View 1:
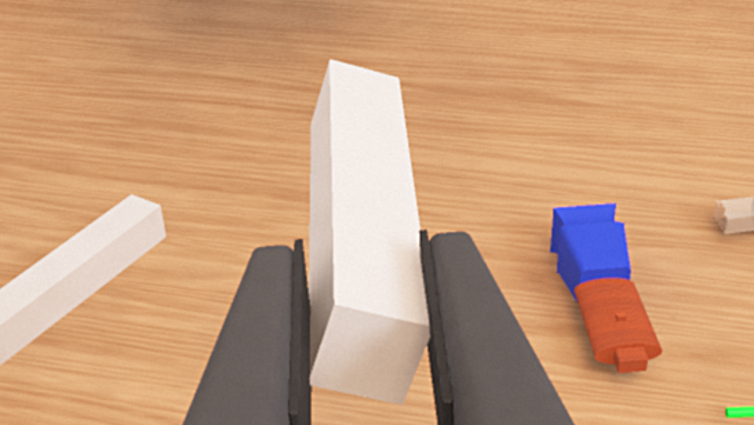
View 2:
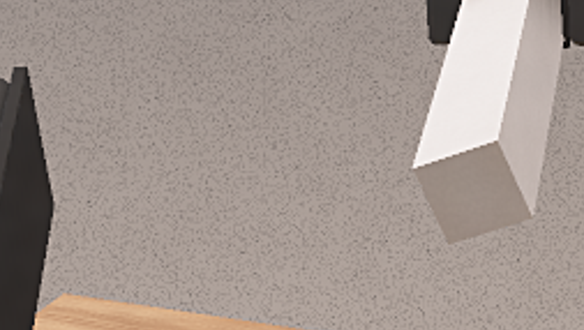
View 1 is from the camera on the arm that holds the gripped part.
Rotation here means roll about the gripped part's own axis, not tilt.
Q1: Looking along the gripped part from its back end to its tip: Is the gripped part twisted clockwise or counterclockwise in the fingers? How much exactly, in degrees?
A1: 21° clockwise

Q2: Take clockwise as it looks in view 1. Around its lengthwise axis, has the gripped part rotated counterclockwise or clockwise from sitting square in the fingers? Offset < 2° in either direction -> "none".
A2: Clockwise

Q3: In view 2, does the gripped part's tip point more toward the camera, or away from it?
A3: Toward

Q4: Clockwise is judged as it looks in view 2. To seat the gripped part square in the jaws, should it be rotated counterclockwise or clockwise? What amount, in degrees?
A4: 21° clockwise

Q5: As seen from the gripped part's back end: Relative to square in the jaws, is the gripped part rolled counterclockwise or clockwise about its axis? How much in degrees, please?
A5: 21° clockwise
